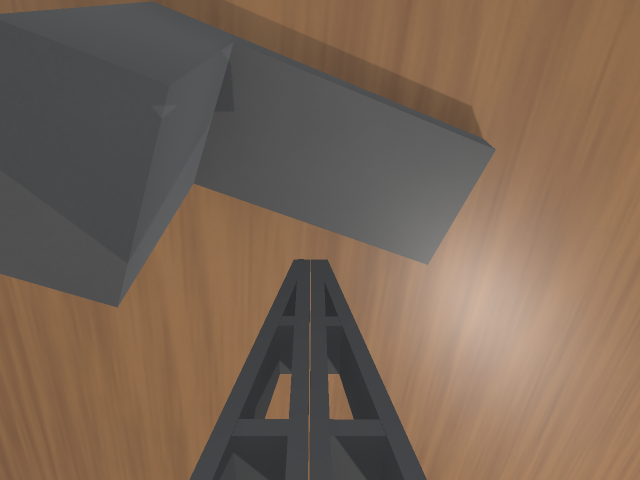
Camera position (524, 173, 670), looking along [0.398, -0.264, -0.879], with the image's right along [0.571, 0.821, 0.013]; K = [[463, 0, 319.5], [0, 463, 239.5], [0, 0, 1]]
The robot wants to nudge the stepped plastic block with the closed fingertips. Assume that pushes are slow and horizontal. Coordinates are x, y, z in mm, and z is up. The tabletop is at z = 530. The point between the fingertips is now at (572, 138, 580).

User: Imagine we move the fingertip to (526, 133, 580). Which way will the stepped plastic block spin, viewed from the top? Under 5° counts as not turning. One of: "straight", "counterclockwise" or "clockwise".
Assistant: straight
